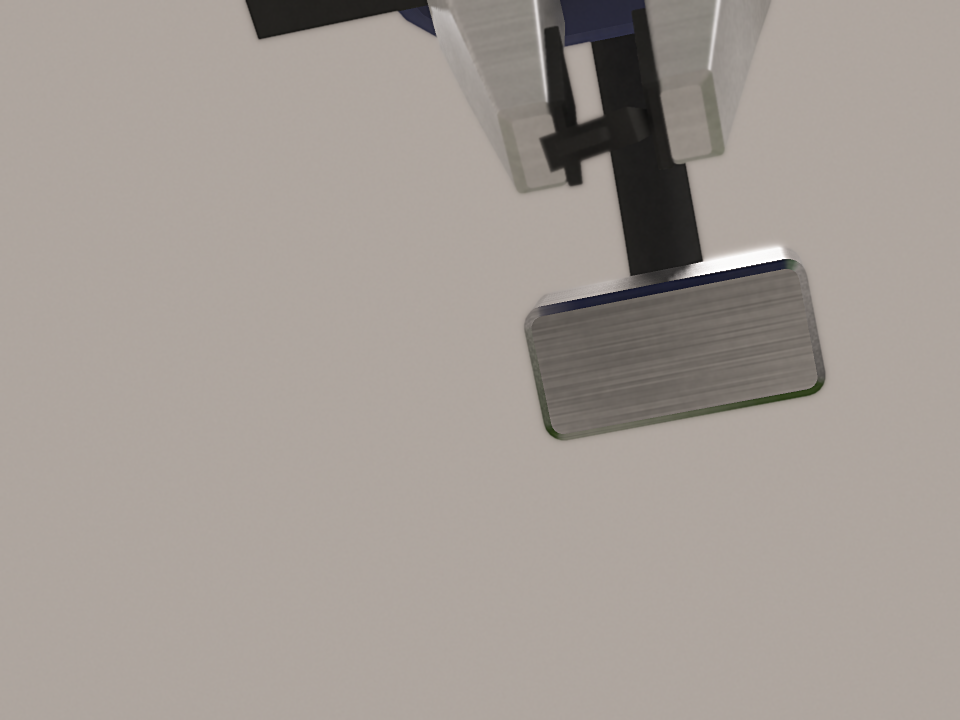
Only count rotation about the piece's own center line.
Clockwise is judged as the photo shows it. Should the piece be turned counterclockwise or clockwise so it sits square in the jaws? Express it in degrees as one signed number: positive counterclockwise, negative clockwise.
-8
